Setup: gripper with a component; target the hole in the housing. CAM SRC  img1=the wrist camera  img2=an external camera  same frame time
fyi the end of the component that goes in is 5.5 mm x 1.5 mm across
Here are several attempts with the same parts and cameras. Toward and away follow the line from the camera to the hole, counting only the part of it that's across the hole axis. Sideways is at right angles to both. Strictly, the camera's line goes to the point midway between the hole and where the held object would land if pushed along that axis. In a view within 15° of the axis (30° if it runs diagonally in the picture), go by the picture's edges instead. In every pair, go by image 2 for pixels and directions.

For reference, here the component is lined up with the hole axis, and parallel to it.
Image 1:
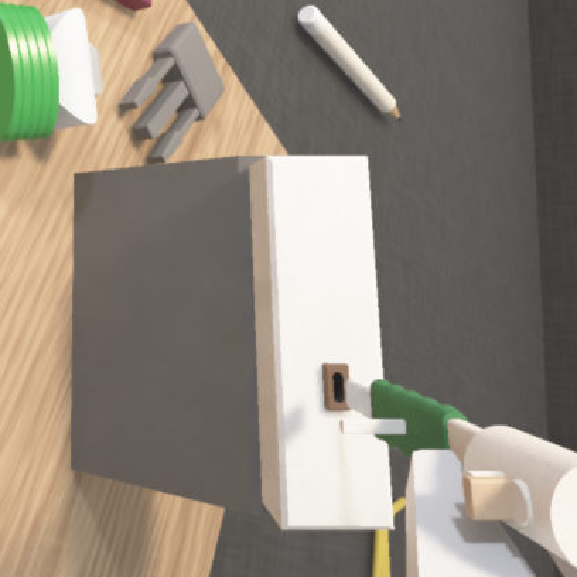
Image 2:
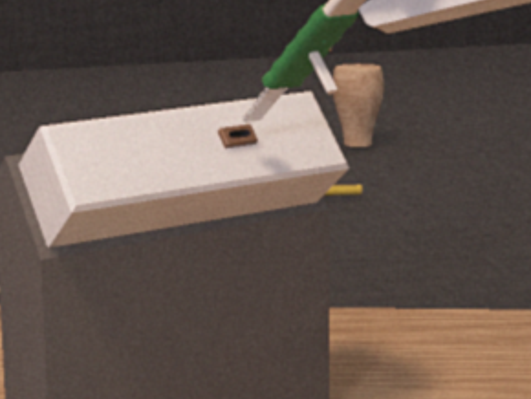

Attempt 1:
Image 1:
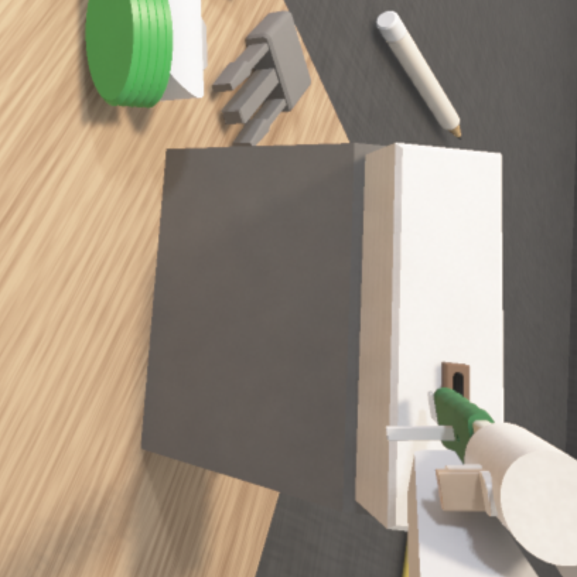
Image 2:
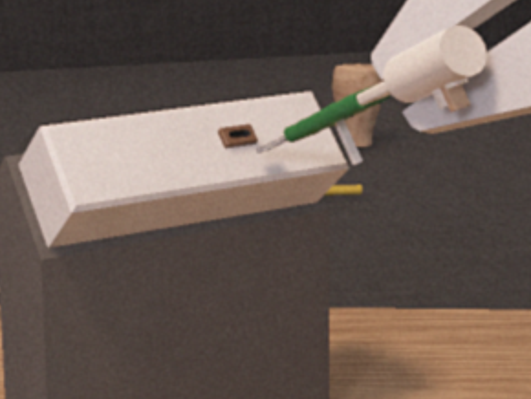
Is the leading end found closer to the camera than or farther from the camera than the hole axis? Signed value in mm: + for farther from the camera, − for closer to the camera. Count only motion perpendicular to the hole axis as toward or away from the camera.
0
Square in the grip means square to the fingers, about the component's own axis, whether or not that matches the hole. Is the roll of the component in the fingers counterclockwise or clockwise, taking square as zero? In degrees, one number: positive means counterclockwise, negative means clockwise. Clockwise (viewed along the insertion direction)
4
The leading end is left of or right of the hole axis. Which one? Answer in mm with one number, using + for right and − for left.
7
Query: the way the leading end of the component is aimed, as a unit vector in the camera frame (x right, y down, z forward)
[-0.32, 0.30, 0.90]

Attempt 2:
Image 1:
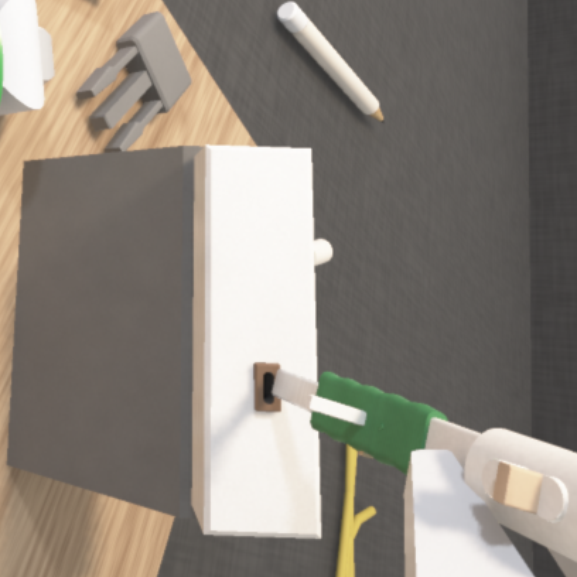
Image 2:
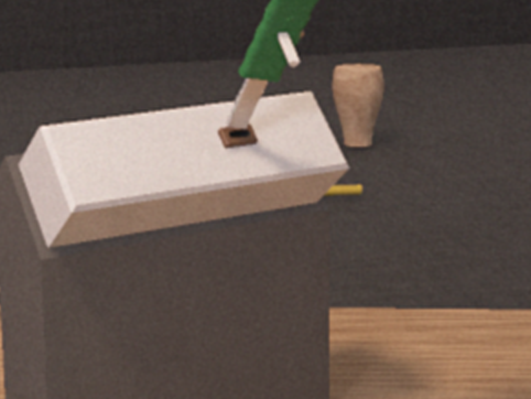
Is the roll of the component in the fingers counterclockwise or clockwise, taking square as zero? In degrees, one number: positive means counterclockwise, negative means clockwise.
-18
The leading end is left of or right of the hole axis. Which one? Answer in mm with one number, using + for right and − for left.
-2
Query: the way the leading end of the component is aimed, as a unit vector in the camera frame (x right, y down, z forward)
[-0.21, 0.74, 0.63]

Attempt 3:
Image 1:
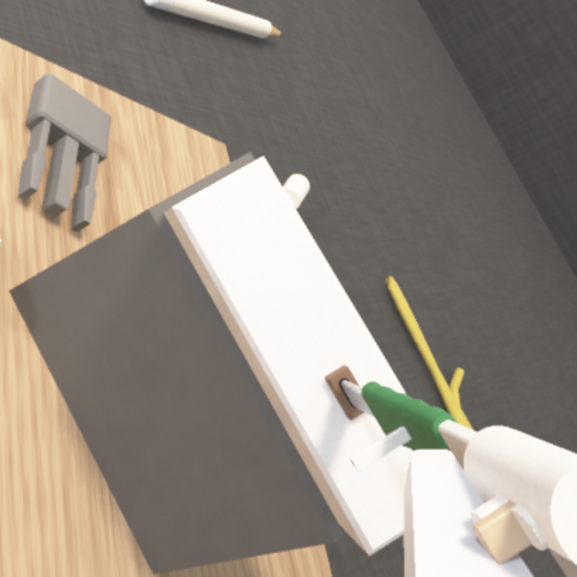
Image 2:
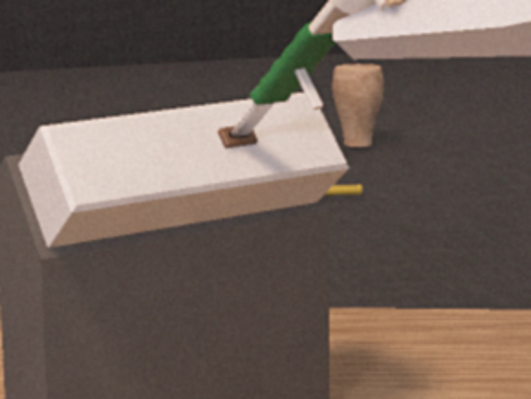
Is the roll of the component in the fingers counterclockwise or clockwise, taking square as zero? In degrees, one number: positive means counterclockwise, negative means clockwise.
29
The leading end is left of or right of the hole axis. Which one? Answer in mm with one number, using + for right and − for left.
0
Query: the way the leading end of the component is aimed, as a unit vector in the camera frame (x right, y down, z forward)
[-0.26, 0.54, 0.80]

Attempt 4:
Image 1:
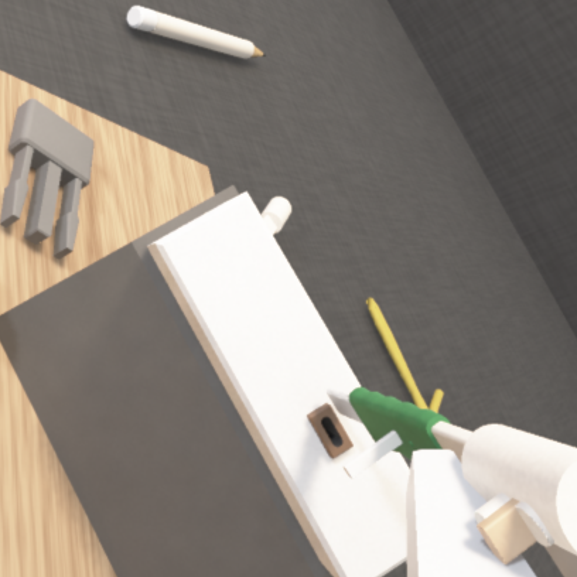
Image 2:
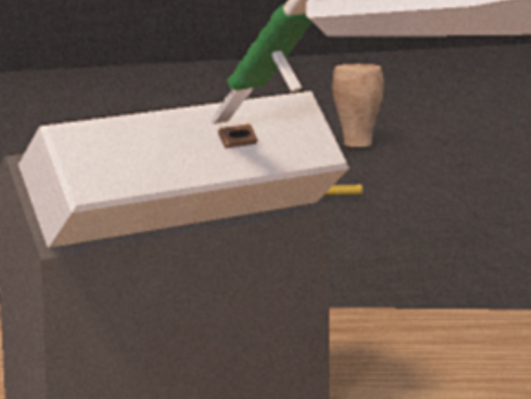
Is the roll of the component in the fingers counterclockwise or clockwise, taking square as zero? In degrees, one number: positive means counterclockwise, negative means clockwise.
31
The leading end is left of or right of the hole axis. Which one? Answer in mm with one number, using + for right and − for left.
-6
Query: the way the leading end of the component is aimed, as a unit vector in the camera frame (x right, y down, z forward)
[-0.25, 0.57, 0.78]
